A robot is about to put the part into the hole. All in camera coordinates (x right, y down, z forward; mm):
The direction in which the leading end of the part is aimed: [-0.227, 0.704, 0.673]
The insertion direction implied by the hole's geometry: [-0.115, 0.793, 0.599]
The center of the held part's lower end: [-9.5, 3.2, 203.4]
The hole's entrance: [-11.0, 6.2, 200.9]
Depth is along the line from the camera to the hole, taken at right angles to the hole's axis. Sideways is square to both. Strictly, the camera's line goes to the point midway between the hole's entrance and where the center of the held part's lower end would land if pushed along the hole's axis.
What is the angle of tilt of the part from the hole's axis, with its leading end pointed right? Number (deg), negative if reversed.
-7
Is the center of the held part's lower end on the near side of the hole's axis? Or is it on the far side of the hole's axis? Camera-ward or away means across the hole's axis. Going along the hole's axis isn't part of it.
far side
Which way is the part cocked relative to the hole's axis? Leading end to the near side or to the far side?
far side
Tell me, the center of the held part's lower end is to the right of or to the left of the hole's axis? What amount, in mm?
1.3 mm right
